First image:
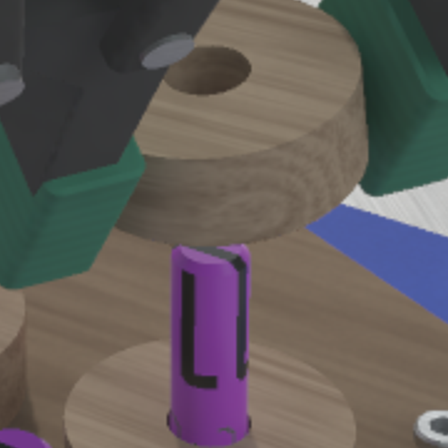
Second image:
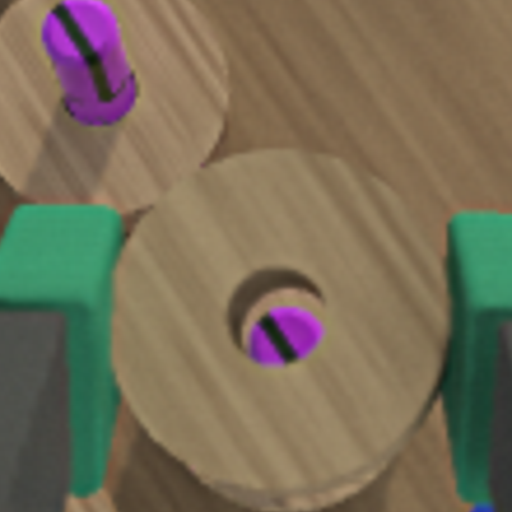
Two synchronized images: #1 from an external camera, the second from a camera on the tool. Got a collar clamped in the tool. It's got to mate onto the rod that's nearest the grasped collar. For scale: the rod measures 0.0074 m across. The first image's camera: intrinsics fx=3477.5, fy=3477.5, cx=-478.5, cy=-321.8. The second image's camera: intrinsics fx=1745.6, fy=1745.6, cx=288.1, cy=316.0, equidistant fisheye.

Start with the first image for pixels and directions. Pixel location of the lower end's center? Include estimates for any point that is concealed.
(215, 158)
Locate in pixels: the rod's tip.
(210, 247)
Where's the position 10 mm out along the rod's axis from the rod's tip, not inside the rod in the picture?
(211, 158)
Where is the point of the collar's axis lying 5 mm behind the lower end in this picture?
(211, 114)
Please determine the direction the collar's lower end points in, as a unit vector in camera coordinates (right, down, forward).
[0.18, 0.88, 0.44]
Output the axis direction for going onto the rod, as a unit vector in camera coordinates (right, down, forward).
[0.07, 0.91, 0.41]
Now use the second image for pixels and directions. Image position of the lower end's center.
(288, 335)
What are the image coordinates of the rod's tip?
(287, 344)
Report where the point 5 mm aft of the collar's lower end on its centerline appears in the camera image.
(282, 325)
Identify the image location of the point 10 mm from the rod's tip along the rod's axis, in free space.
(288, 327)
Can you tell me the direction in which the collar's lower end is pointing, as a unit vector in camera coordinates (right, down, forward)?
[0.10, 0.17, 0.98]
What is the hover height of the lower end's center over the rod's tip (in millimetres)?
10
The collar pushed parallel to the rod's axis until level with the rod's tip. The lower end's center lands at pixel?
(288, 352)
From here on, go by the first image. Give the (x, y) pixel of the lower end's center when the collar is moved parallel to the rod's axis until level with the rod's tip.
(214, 250)
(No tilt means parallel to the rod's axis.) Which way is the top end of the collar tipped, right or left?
It's tipped left.
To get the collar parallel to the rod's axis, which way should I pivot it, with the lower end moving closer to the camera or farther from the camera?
Closer
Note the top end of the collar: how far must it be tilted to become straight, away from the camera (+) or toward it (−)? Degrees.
3°
